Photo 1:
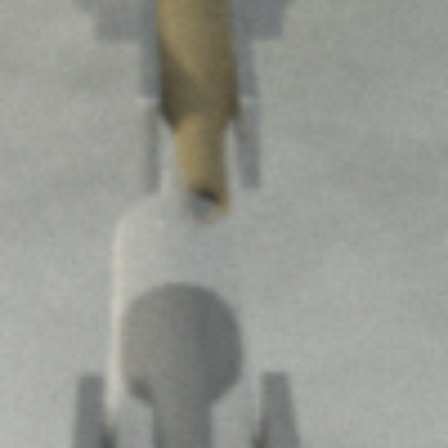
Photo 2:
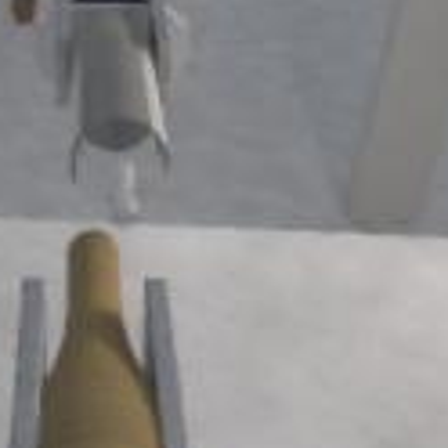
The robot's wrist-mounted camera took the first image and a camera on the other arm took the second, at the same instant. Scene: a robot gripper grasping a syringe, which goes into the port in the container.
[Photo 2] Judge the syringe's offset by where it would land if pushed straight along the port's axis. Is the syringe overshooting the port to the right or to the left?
right
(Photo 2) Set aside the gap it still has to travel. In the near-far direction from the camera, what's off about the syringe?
It's too near the camera.
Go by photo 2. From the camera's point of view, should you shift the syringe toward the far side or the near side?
The far side
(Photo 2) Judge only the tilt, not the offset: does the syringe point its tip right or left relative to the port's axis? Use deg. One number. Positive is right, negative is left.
0
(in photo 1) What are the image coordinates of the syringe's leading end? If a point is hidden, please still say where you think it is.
(173, 176)
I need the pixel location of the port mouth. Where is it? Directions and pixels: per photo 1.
(204, 204)
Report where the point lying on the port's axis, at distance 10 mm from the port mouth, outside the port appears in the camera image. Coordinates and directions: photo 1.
(207, 238)
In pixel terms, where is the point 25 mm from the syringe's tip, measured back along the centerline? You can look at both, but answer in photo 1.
(176, 265)
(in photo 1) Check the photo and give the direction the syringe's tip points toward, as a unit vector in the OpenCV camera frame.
[0.00, -0.38, 0.92]
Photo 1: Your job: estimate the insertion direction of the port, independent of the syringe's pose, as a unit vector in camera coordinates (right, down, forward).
[0.00, -0.38, 0.92]
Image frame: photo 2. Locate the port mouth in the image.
(92, 252)
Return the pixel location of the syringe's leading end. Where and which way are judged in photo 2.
(123, 219)
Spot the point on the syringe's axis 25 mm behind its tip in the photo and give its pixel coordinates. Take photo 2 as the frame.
(118, 150)
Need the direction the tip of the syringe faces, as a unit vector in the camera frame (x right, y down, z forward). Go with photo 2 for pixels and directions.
[0.00, 0.29, -0.96]
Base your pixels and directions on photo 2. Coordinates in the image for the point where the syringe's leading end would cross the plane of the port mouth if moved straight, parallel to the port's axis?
(123, 221)
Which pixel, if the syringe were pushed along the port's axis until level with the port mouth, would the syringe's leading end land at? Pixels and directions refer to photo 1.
(173, 173)
